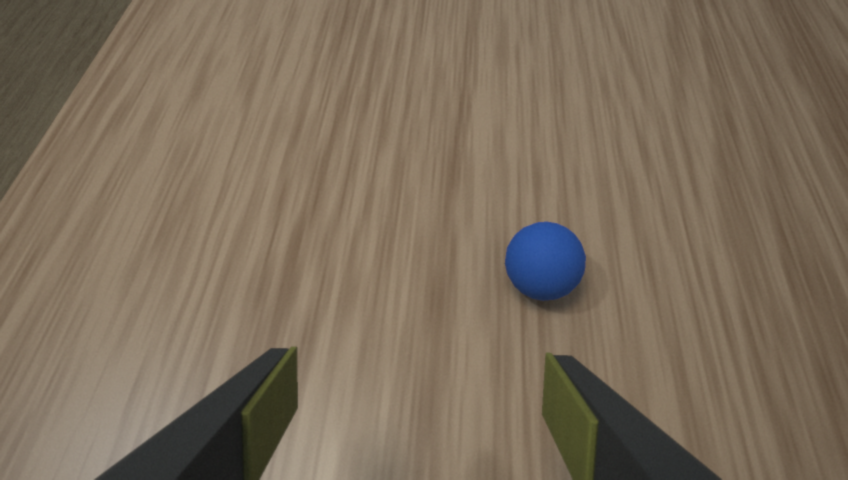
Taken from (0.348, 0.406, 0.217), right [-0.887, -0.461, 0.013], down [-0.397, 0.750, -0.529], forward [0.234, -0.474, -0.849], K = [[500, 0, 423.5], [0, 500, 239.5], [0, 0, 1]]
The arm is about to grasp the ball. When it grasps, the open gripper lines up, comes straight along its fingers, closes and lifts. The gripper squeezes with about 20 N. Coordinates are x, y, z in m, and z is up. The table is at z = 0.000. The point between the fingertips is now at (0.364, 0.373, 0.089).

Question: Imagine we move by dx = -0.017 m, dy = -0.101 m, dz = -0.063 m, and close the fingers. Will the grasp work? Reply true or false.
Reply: true

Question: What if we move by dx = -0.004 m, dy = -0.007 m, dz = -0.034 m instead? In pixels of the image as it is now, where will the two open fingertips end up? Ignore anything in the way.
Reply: (342, 394) and (539, 399)

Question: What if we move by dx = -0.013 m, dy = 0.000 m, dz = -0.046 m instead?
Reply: (358, 436) and (550, 441)

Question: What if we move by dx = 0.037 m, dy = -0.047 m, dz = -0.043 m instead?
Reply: (311, 260) and (472, 264)
